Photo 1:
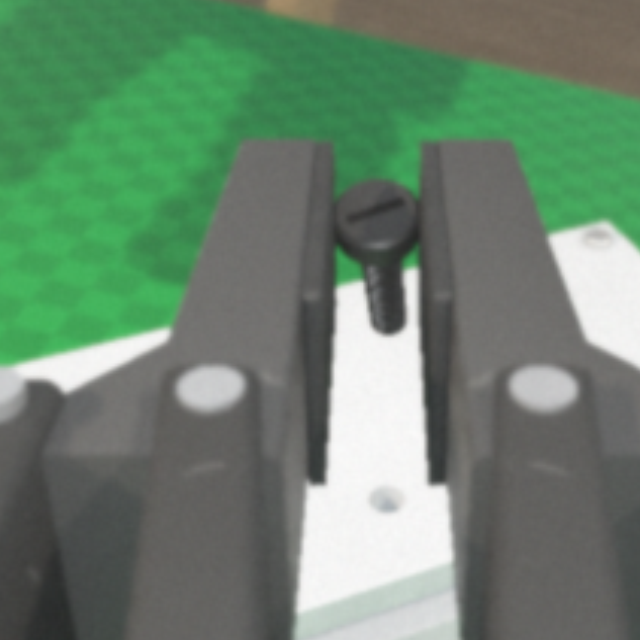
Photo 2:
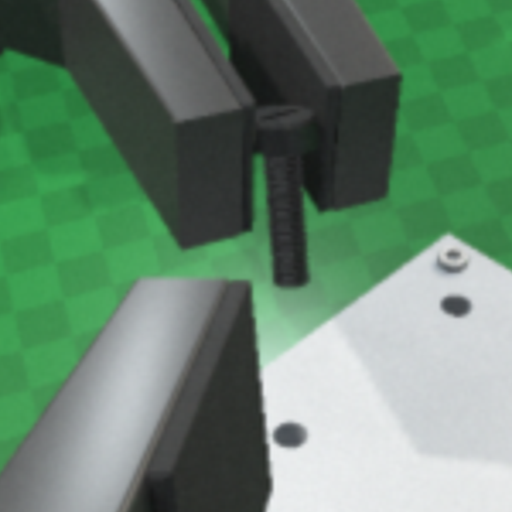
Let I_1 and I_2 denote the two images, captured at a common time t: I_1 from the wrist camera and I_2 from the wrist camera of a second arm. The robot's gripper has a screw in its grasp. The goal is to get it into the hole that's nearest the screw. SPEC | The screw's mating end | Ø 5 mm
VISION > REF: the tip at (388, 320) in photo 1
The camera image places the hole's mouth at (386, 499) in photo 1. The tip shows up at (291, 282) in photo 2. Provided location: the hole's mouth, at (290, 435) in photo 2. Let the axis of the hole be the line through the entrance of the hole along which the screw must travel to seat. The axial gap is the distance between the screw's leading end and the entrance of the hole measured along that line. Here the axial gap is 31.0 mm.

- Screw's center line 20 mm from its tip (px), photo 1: (377, 223)
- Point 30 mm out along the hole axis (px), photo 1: (388, 330)
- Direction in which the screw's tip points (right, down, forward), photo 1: [0.07, 0.57, 0.82]
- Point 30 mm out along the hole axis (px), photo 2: (289, 284)
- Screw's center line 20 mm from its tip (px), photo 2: (279, 133)
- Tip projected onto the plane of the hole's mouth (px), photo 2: (292, 438)
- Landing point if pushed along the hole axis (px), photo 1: (386, 495)

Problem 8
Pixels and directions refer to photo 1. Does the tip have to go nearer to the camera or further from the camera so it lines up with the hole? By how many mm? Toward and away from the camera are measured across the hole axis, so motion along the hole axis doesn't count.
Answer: Nearer, 0.6 mm

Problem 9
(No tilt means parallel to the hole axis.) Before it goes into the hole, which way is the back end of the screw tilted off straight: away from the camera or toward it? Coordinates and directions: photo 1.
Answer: The back end is tilted 20° toward the camera.

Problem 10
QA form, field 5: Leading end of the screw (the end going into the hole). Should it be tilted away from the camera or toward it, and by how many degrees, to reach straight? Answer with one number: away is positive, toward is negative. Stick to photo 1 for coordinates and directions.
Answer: -20°

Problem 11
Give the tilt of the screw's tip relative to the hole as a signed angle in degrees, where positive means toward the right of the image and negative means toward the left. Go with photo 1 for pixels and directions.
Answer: +4°

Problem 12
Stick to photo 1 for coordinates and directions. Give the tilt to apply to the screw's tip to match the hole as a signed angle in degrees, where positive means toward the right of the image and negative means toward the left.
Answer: -4°
